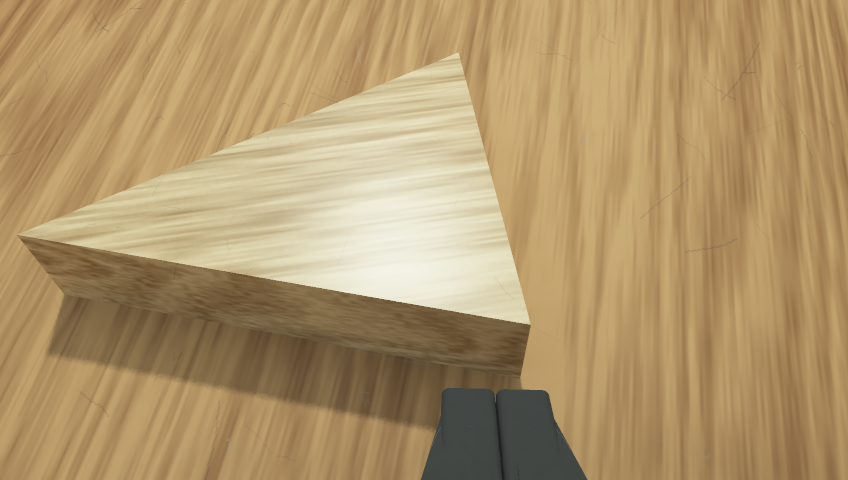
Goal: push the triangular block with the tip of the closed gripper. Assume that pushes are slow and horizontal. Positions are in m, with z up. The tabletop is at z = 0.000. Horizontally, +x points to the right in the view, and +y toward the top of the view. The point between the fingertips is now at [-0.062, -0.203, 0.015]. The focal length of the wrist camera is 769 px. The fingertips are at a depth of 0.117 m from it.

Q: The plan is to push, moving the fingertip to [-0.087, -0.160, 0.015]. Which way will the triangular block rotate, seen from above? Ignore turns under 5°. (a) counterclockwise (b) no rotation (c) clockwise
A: a

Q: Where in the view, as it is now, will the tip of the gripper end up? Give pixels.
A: [343, 210]
